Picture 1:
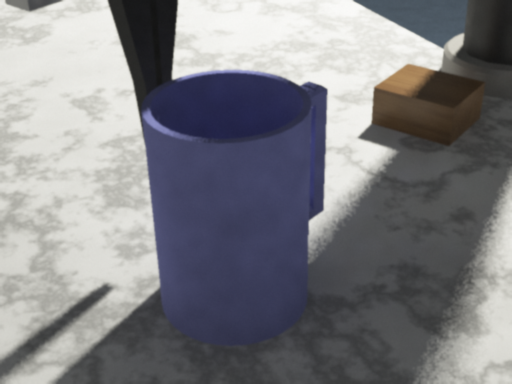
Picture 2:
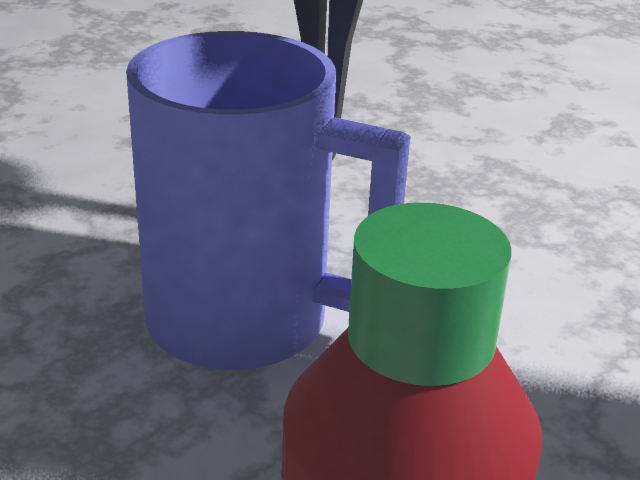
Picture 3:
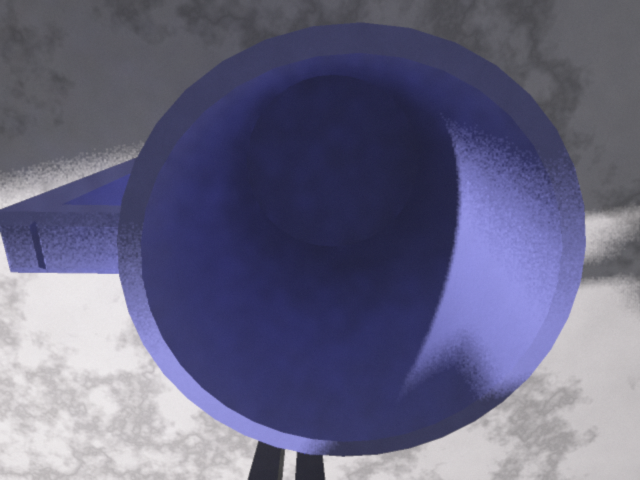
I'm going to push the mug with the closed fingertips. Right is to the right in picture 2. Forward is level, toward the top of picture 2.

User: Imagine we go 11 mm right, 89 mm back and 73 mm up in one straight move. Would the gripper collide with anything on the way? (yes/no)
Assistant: yes
